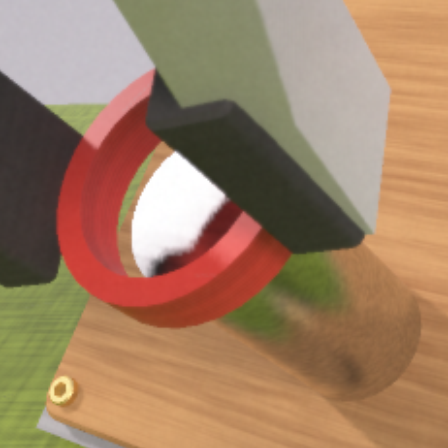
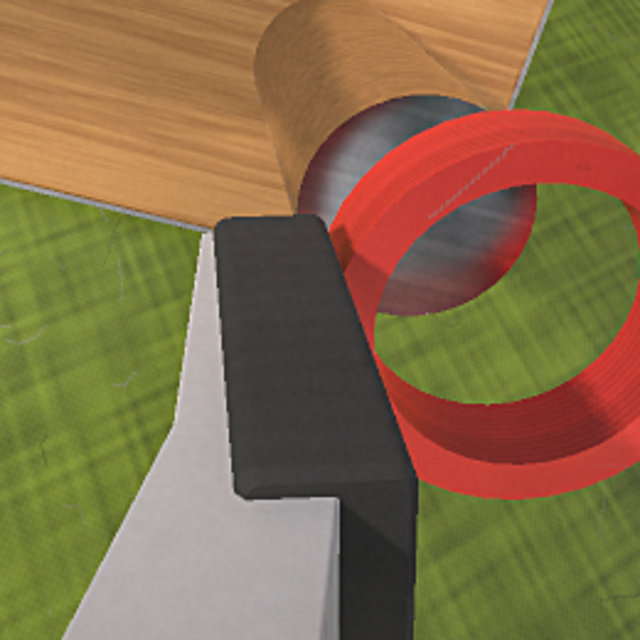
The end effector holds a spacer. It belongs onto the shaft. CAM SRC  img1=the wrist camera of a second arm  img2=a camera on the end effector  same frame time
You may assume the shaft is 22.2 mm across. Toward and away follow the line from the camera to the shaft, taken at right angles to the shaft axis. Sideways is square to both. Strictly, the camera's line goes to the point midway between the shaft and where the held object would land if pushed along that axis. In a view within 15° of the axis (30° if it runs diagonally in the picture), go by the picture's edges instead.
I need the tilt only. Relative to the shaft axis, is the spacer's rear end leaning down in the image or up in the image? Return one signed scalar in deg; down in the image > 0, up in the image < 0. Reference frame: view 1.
0.0
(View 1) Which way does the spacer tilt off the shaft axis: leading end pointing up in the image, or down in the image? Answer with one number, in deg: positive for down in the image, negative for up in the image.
0.0
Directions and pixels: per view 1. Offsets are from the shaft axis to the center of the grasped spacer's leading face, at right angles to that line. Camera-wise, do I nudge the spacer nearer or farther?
farther
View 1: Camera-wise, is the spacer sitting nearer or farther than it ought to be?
nearer
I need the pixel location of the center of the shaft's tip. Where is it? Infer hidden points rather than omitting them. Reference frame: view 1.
(204, 210)
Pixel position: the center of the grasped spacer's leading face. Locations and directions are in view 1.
(202, 203)
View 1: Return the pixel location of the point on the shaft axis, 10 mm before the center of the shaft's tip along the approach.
(155, 170)
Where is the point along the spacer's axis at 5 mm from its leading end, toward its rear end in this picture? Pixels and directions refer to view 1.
(176, 182)
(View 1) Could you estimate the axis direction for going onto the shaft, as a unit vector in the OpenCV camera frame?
[0.43, 0.30, 0.85]
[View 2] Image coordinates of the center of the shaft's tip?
(417, 208)
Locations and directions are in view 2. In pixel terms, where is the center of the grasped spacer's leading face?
(497, 280)
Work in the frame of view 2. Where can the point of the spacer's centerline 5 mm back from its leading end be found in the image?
(523, 316)
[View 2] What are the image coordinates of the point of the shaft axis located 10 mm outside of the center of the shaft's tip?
(454, 269)
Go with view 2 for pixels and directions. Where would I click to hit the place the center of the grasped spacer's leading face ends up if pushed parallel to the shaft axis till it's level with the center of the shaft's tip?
(468, 239)
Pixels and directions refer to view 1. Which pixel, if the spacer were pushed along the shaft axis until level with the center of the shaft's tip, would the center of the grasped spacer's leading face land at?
(234, 230)
